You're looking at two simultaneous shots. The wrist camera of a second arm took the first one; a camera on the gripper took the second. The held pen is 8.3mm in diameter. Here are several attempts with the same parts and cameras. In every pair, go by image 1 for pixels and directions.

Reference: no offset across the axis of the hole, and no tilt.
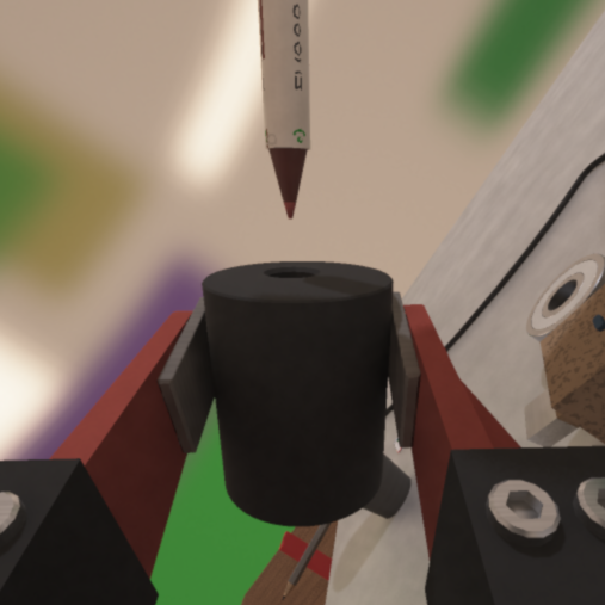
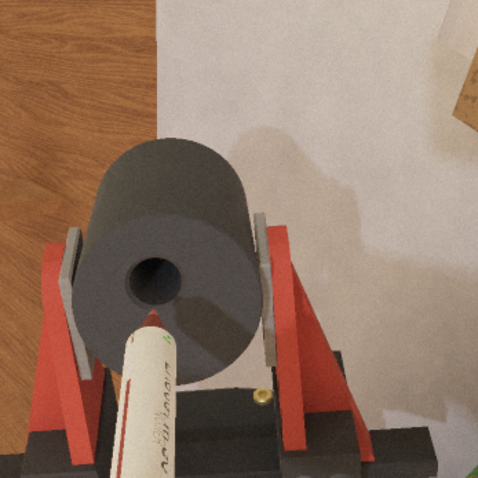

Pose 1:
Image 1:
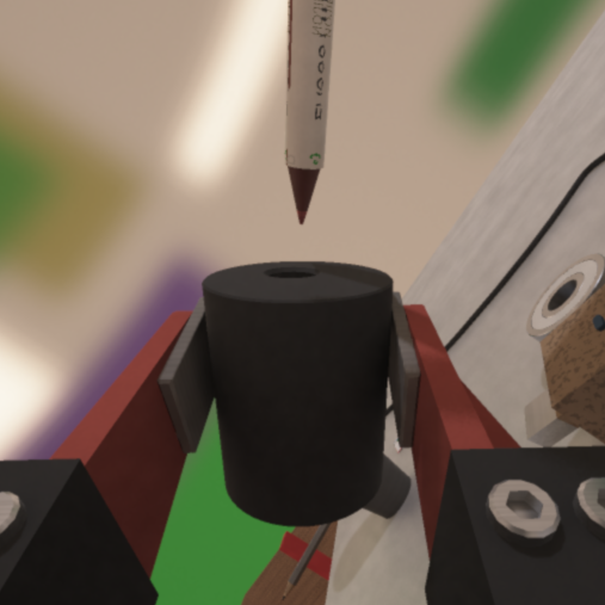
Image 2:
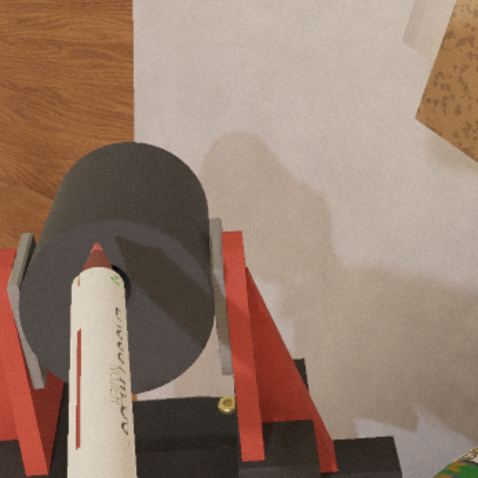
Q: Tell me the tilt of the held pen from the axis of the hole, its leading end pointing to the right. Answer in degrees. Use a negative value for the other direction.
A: -4
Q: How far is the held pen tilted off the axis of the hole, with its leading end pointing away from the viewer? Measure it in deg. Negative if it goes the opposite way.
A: 11
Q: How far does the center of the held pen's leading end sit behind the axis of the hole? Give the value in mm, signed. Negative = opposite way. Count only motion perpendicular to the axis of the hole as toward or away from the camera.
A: 12.7
